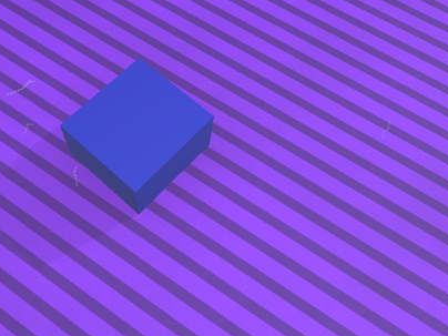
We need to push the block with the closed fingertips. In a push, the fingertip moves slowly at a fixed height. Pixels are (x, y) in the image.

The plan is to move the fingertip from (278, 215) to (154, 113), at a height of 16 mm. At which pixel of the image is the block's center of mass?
(139, 135)

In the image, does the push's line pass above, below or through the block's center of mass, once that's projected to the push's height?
Above it

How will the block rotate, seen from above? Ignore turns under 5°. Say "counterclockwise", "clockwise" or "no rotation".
counterclockwise
